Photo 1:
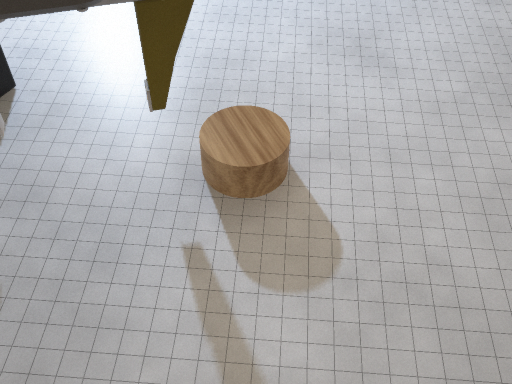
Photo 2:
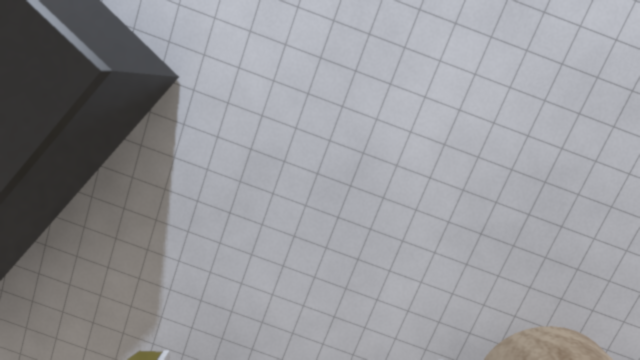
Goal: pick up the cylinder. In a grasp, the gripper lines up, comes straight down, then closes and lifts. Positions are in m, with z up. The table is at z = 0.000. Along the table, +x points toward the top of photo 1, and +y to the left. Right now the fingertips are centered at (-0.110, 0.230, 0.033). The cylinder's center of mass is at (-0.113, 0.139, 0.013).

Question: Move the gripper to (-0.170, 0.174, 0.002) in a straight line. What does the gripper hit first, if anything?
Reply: The cylinder
